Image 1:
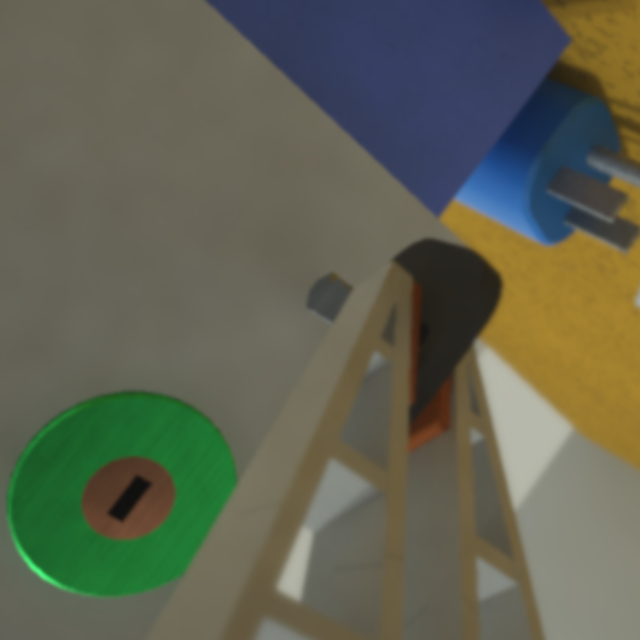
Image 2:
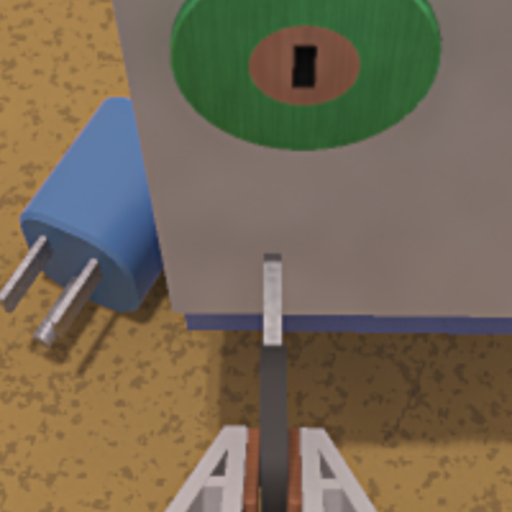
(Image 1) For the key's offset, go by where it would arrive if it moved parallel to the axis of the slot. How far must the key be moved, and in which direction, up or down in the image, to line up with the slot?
27.5 mm down
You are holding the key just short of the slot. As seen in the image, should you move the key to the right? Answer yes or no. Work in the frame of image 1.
No
